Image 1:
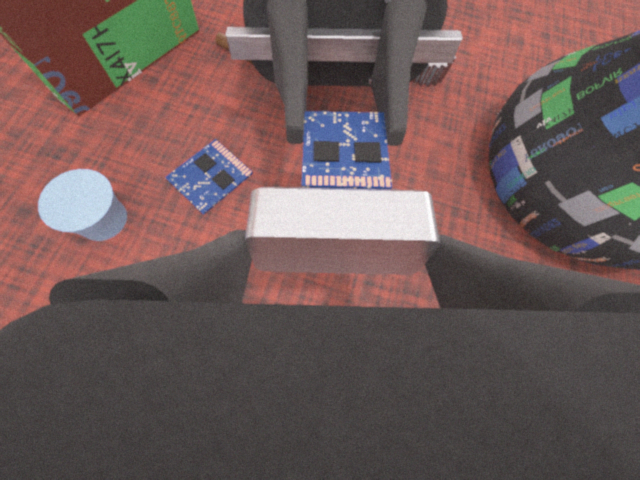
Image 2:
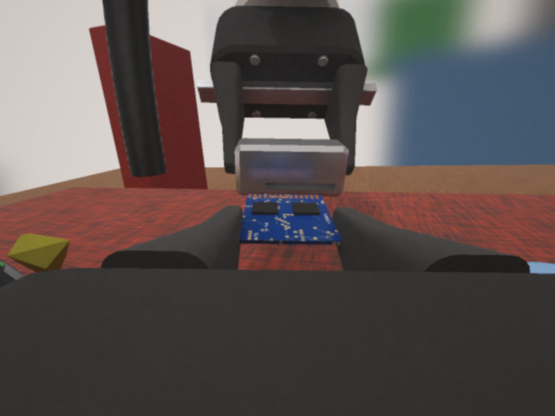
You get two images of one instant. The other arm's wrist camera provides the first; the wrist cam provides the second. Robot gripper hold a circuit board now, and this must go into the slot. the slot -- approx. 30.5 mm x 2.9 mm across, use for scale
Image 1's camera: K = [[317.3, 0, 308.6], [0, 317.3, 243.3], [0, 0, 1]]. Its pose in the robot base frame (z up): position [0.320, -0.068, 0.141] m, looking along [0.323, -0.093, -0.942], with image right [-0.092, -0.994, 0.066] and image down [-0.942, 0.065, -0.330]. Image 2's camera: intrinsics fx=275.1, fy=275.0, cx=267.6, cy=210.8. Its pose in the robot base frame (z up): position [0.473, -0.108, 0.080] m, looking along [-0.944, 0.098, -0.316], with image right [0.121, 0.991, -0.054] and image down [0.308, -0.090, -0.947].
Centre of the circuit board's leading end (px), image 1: [346, 188]
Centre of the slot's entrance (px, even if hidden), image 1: [322, 218]
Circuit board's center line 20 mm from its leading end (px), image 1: [344, 141]
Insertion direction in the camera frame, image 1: [-0.03, 0.89, -0.45]
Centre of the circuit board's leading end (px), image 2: [284, 196]
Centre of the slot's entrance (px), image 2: [300, 186]
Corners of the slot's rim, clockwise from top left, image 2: [265, 182], [335, 183], [334, 190], [265, 189]
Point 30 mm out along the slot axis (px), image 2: [309, 218]
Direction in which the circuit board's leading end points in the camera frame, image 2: [0.00, -0.43, 0.90]
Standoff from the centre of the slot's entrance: 11.5 mm
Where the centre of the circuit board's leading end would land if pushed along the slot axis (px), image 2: [282, 186]
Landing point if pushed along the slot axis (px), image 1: [347, 218]
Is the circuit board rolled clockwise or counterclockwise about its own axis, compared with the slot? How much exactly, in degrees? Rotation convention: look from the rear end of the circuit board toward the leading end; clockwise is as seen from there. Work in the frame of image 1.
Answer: 0 degrees
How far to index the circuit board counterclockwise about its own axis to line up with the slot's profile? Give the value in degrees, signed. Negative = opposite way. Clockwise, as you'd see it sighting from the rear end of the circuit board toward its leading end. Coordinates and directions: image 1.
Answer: 0
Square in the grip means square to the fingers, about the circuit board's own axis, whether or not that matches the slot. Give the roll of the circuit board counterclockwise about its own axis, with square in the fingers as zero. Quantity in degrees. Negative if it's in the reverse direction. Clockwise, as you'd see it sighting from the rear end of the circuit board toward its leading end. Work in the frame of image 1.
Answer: 0
